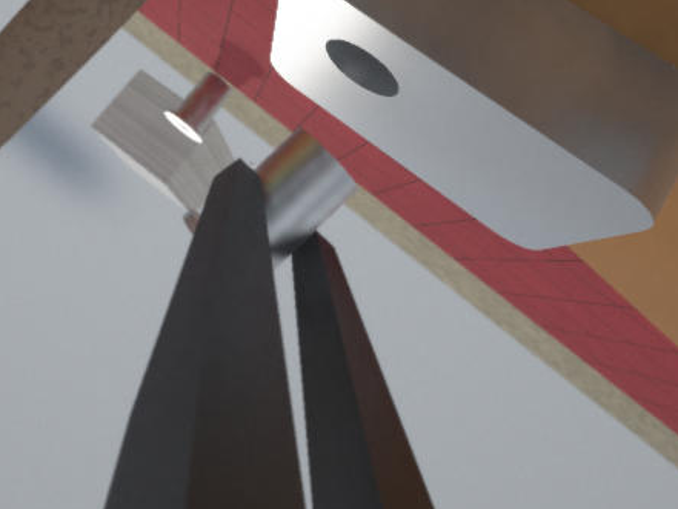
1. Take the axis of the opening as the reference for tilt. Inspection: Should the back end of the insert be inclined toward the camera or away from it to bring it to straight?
The back end should be inclined 8° toward the camera.
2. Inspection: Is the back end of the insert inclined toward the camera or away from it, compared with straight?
The back end is inclined 8° away from the camera.
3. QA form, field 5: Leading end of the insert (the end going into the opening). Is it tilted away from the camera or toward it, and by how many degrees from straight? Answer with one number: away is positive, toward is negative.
-8°
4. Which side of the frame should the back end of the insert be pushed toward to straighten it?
Right
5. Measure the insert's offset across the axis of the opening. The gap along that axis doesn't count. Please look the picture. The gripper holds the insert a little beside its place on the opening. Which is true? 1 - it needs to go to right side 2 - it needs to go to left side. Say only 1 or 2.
2
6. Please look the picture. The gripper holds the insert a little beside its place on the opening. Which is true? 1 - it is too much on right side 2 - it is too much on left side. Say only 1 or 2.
1
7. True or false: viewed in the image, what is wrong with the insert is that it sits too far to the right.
True
